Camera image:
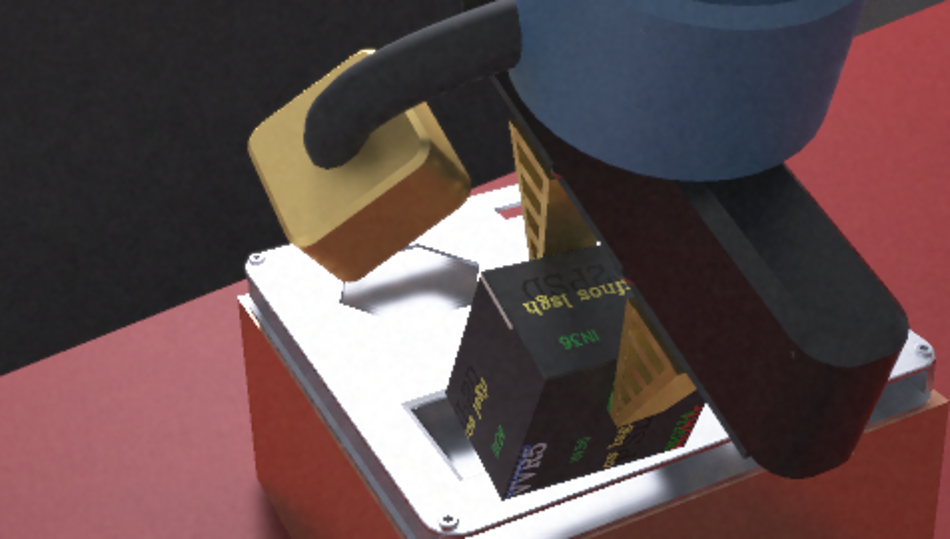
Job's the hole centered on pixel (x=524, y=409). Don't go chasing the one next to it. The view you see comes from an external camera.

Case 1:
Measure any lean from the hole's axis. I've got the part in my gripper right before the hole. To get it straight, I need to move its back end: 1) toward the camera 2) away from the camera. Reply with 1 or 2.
2
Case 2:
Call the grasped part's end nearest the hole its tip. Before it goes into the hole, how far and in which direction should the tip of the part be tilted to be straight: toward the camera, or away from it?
16° toward the camera
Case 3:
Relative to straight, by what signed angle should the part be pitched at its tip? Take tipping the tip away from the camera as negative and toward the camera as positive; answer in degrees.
+16°
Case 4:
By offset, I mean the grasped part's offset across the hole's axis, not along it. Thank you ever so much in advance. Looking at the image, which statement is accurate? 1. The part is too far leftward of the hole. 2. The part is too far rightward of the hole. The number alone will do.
2
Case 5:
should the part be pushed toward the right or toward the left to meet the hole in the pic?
toward the left
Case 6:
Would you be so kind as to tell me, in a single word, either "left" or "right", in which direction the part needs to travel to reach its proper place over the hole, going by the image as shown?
left
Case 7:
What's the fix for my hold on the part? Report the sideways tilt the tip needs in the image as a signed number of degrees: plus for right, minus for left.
14°
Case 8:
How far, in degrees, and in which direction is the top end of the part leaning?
14° to the right
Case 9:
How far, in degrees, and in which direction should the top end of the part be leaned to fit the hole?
14° to the left
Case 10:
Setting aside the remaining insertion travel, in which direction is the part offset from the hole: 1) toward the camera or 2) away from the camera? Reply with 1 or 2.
1
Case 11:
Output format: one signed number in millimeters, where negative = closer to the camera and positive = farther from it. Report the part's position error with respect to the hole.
-30
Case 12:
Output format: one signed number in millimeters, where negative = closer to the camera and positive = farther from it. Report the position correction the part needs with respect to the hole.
30
